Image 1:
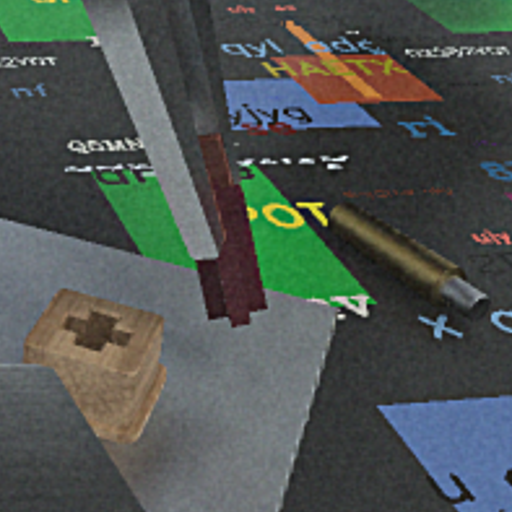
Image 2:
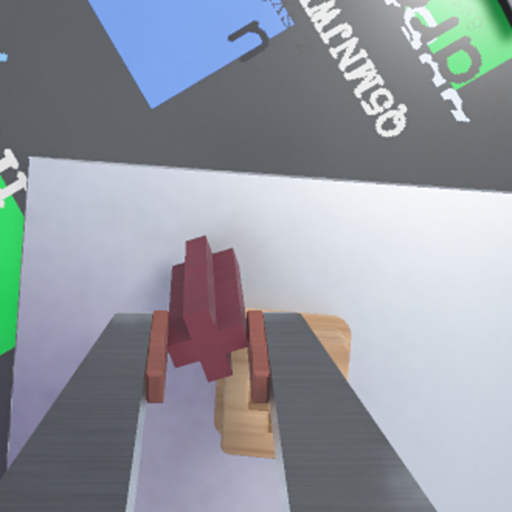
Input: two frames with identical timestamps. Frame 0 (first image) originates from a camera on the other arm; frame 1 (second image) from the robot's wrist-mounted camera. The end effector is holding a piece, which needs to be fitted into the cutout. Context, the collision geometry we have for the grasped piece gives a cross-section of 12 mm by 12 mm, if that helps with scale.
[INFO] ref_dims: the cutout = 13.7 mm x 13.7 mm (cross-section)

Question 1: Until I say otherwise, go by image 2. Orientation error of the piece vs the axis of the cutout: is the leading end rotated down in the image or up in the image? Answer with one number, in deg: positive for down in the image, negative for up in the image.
-18
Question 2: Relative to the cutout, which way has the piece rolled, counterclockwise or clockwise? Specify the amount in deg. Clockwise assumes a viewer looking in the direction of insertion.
counterclockwise, 22 deg
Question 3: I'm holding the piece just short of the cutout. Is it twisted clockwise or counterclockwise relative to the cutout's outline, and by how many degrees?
Counterclockwise, 22 degrees.
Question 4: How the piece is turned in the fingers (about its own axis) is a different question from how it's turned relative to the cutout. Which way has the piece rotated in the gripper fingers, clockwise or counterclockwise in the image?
Counterclockwise
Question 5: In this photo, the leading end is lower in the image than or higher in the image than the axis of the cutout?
higher
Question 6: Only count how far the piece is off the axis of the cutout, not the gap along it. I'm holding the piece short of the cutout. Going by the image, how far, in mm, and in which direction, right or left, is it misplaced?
15 mm, left
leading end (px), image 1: (236, 309)
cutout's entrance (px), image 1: (95, 328)
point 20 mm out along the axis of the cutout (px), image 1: (106, 242)
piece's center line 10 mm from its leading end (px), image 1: (227, 268)
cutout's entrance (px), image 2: (284, 399)
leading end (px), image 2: (205, 265)
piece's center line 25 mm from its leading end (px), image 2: (208, 338)
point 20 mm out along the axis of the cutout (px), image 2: (290, 442)
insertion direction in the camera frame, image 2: [0.06, 0.00, 1.00]
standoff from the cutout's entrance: 3 mm
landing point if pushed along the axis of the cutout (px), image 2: (206, 263)
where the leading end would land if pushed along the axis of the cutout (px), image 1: (234, 320)
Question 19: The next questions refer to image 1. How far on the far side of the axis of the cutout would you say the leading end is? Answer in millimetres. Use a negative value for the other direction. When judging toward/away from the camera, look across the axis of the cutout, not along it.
12
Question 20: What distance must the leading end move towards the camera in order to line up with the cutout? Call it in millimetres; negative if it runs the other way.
12
